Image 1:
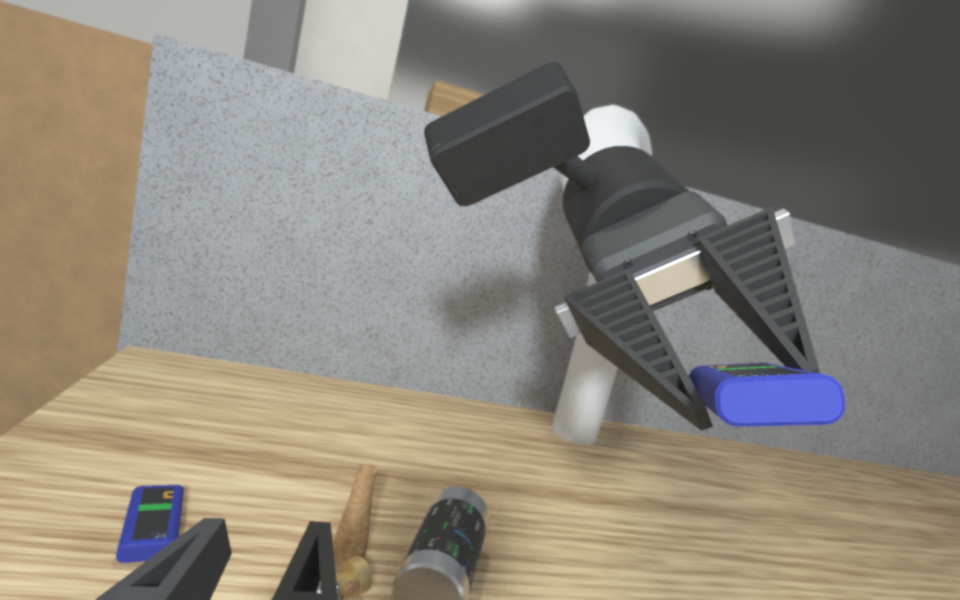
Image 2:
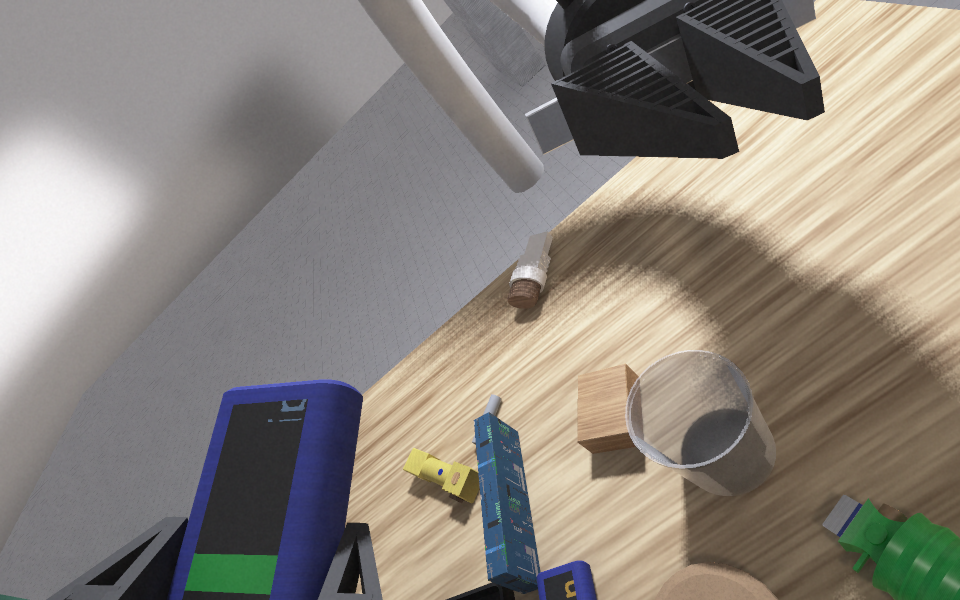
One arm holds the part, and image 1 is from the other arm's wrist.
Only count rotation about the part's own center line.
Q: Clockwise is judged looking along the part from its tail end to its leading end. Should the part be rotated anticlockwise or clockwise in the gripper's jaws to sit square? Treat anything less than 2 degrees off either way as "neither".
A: Clockwise

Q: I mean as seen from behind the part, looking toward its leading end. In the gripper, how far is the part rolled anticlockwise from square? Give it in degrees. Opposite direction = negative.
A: 19

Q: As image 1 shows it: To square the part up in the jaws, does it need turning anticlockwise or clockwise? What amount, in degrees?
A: 19 degrees anticlockwise
